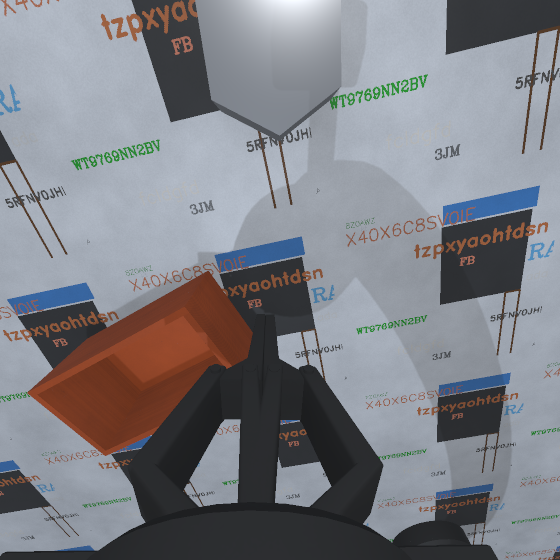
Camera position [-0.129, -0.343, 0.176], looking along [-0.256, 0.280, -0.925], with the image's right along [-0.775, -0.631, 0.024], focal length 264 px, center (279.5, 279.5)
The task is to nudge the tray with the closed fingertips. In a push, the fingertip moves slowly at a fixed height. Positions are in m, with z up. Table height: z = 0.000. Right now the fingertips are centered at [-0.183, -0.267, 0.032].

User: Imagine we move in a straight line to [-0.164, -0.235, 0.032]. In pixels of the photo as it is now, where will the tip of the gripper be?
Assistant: [212, 347]

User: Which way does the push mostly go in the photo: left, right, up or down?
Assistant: left

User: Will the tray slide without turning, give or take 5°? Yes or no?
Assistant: Yes
